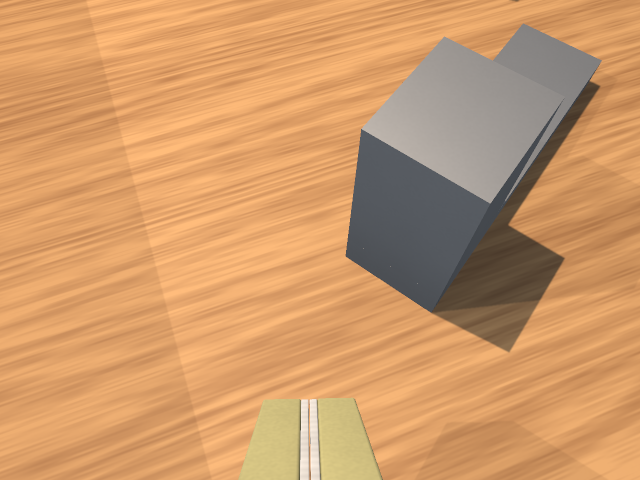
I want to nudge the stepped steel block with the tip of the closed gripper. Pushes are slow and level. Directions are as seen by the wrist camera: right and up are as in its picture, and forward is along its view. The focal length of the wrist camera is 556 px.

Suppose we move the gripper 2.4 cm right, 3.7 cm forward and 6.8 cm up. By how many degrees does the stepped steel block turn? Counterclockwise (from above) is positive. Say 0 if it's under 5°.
-15

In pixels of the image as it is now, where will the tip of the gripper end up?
[403, 137]

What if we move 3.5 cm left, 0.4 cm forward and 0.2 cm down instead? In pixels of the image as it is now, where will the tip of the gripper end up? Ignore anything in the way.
[140, 457]
